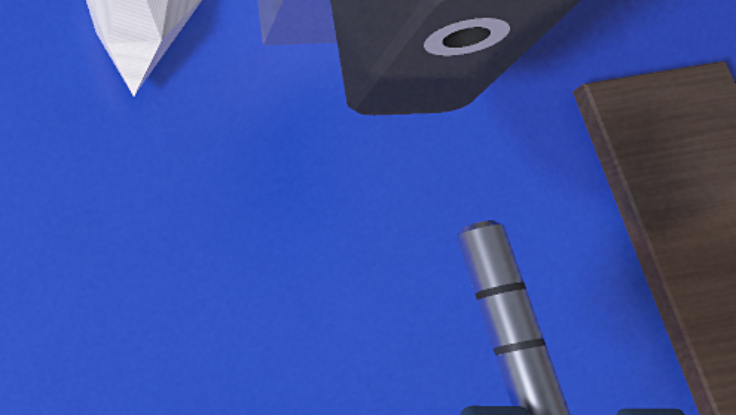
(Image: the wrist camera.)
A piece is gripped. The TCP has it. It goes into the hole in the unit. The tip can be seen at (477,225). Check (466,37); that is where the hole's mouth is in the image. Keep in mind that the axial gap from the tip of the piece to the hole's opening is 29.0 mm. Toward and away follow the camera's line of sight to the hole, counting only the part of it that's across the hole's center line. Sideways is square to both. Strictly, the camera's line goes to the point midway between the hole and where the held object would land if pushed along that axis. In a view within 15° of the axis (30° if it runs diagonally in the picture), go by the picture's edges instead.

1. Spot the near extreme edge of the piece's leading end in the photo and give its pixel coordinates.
(477,222)
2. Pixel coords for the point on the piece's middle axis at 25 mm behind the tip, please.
(540,408)
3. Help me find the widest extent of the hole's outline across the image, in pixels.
50 px
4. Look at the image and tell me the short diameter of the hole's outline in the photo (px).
18 px
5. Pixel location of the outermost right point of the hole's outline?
(490,31)
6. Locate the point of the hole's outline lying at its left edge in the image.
(442,42)
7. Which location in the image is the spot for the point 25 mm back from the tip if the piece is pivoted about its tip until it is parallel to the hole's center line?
(515,411)
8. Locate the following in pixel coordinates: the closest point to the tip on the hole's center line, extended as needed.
(506,224)
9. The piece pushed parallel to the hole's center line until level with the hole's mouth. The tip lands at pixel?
(439,38)
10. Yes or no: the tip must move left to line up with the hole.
no
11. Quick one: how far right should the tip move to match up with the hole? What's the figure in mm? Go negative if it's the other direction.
4
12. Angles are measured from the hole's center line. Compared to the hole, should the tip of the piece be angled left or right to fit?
Right.
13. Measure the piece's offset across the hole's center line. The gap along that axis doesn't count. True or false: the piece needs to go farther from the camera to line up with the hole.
True
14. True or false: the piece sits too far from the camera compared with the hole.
False
